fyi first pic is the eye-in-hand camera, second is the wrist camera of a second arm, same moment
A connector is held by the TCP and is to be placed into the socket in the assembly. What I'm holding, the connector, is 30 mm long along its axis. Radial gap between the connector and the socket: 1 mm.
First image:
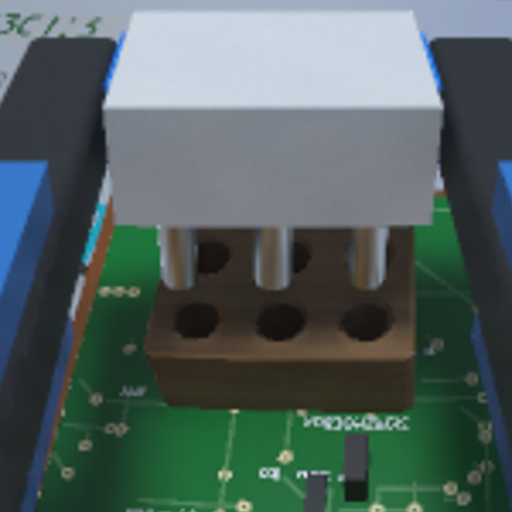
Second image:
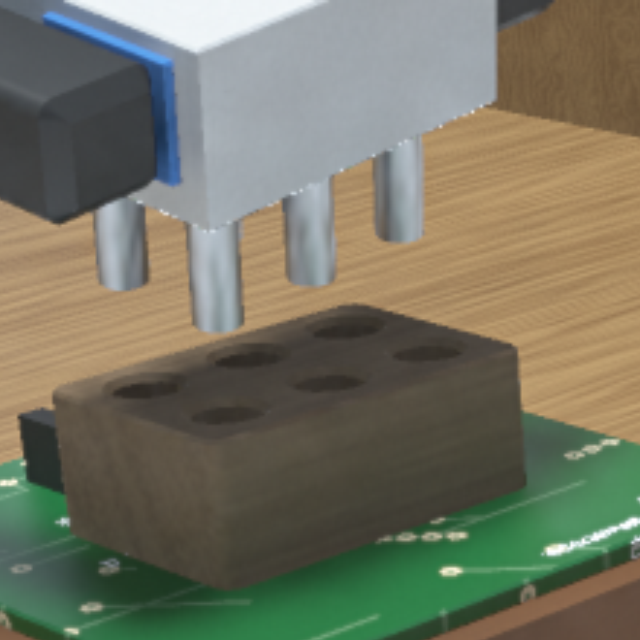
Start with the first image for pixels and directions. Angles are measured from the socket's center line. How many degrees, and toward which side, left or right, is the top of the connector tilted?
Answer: 8 degrees, right
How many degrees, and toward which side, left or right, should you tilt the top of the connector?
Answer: 8 degrees, left
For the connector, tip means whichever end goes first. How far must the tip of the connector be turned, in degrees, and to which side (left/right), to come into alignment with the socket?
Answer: 8 degrees, right
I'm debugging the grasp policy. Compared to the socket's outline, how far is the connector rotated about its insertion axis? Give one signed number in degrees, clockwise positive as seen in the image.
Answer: -6°
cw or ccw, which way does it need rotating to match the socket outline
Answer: cw
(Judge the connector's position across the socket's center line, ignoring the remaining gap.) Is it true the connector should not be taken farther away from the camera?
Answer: No
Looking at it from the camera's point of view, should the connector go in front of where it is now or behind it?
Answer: behind
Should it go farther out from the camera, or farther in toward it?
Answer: Farther out from the camera, 2.0 mm.
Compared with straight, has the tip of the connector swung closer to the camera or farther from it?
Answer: closer
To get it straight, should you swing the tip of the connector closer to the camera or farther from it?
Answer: farther
